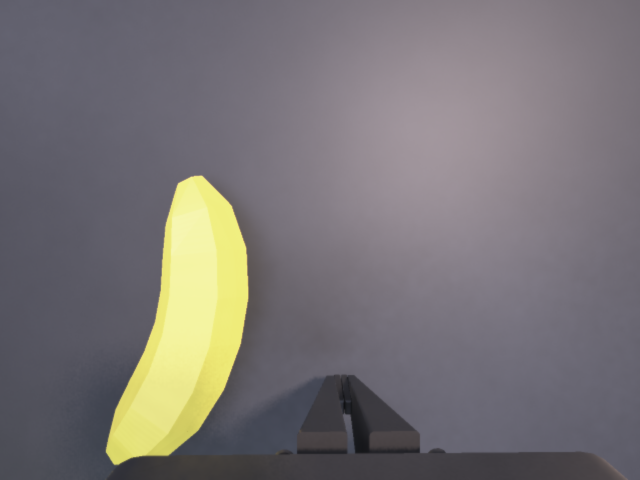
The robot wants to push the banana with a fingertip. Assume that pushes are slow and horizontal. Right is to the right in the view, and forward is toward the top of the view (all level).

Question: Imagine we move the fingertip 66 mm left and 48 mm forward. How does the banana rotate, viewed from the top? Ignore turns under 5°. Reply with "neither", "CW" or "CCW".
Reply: CCW
